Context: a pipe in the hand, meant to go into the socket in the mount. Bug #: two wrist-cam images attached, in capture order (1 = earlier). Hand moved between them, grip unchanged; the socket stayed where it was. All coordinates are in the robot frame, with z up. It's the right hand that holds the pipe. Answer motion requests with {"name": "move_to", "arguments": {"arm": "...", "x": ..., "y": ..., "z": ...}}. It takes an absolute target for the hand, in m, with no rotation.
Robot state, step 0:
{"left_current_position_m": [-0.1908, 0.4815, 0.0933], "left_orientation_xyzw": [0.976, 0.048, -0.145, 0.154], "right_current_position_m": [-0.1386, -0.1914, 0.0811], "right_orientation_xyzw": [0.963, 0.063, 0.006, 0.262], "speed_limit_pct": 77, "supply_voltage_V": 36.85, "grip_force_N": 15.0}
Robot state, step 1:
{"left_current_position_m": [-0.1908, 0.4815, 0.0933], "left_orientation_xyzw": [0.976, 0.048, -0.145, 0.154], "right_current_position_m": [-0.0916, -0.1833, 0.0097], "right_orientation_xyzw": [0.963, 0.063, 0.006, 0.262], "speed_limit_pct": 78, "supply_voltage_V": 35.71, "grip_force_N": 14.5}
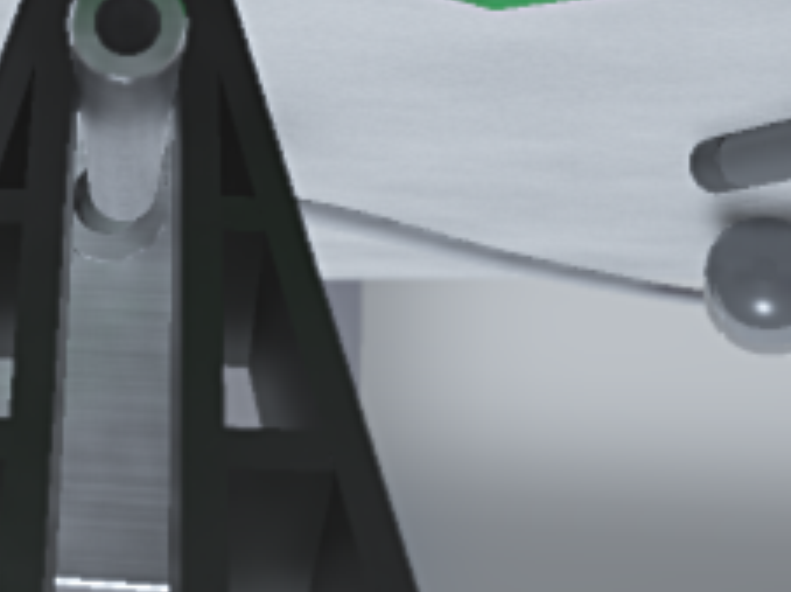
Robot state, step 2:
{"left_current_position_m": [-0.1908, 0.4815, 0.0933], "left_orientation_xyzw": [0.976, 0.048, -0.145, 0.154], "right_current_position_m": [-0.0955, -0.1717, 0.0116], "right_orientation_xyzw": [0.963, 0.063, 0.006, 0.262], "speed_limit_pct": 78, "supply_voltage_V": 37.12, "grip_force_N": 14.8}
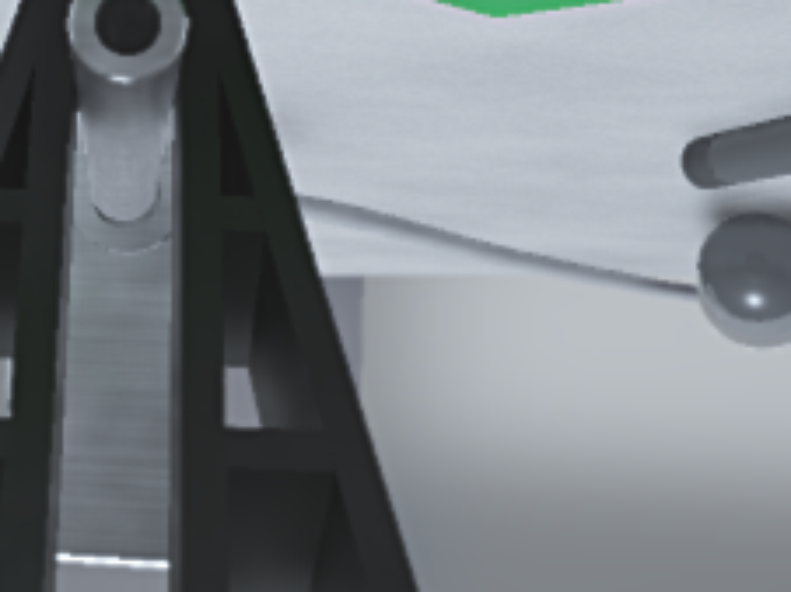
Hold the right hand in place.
{"name": "move_to", "arguments": {"arm": "right", "x": -0.0955, "y": -0.1717, "z": 0.0116}}
